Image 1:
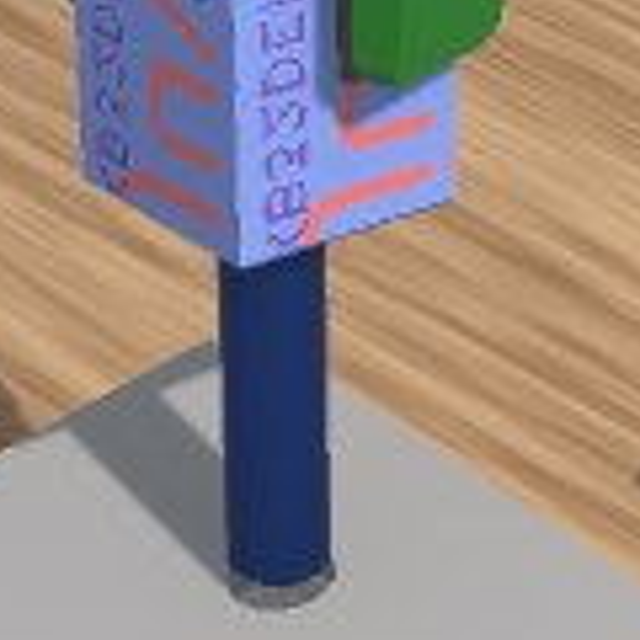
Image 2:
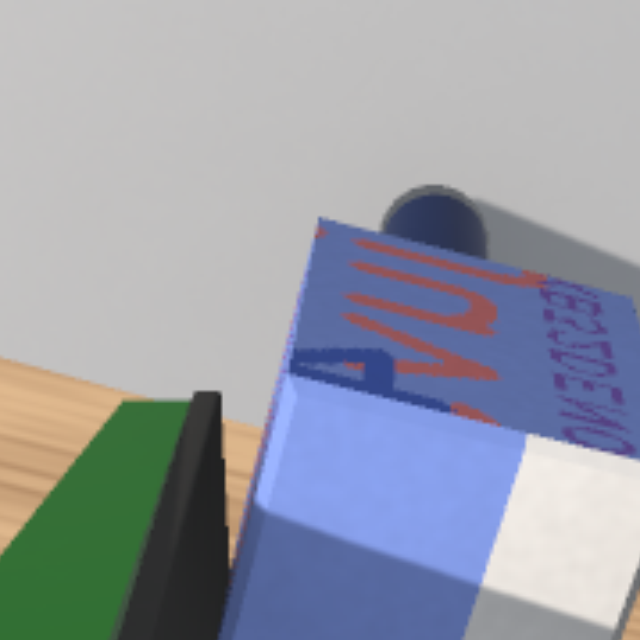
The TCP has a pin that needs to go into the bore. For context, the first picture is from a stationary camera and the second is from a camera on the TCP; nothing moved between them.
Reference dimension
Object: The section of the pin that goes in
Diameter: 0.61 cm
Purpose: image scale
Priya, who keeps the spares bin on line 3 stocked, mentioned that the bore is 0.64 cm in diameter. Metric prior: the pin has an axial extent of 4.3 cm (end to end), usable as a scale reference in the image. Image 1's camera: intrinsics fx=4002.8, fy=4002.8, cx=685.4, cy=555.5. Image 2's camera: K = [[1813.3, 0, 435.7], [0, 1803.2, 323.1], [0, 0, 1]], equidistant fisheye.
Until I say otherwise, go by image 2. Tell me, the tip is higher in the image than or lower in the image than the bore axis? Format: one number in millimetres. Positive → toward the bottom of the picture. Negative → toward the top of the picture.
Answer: 0.0
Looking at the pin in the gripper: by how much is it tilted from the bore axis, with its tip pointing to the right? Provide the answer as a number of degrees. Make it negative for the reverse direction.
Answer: 0.0
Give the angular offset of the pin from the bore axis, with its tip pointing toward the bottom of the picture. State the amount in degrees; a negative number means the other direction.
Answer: -11.1
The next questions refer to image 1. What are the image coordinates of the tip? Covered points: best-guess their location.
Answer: [278, 566]
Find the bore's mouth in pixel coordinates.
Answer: [281, 575]
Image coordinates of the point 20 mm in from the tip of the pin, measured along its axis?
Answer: [271, 254]
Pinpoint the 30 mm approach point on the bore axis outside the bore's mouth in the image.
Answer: [202, 140]
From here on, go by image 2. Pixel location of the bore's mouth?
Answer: [433, 238]
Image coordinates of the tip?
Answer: [434, 239]
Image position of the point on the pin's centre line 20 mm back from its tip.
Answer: [434, 368]
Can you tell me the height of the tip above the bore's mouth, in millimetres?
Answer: 0.6 mm
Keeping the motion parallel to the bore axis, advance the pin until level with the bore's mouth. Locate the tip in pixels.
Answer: [434, 238]
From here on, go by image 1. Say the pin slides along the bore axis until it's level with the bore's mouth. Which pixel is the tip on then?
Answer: [280, 574]
